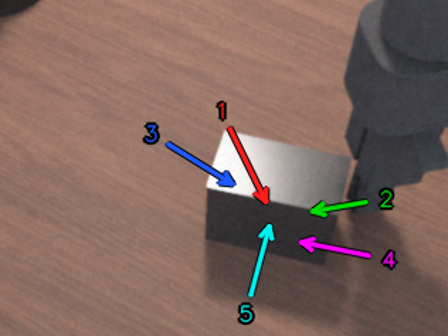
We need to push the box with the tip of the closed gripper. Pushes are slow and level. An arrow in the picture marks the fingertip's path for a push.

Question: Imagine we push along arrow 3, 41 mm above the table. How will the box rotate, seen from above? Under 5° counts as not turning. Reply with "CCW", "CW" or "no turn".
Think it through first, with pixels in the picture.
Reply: The push goes from [168, 144] to [232, 183].
In the picture, it goes mostly right.
The center of mass is at [275, 199]. Projected to the push's height, it's at [278, 180].
The push's line passes below the center of mass.
Pushing right, below the center of mass, turns it counterclockwise.
Answer: CCW
